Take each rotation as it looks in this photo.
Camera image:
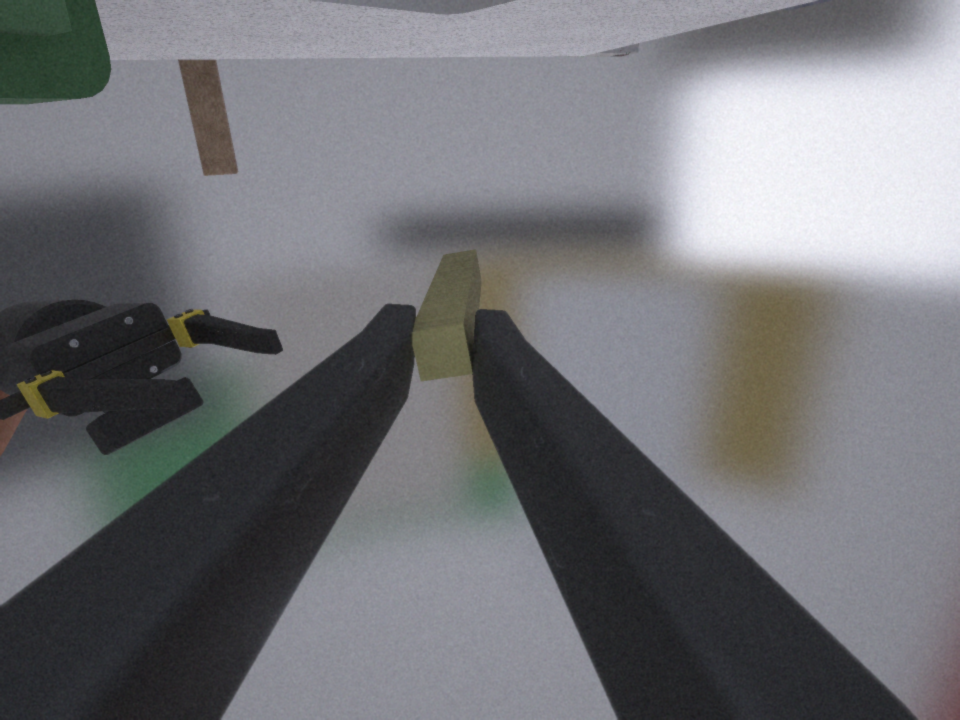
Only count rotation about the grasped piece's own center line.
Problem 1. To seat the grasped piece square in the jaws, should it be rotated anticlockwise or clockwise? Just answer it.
Clockwise
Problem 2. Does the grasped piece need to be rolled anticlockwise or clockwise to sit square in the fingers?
Clockwise
